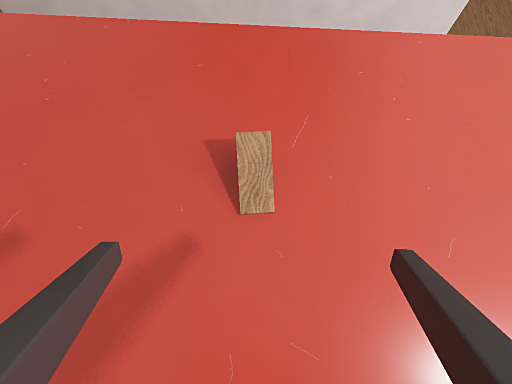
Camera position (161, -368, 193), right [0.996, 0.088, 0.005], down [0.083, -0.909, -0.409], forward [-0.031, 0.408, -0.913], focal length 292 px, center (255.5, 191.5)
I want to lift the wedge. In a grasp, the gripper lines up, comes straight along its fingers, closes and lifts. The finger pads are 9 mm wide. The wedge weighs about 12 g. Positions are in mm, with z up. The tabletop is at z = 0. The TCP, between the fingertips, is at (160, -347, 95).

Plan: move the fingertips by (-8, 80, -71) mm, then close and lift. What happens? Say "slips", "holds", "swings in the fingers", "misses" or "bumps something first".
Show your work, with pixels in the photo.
Open fingertips: (186, 154) and (322, 157)
Their height above the table: 25 mm
Way in: clear.
Between the pads: nothing. They close 1 mm short of it.
Answer: misses

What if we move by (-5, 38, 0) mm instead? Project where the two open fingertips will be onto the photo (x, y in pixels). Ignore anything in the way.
(135, 152) and (368, 158)

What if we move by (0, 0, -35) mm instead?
(153, 268) and (358, 273)
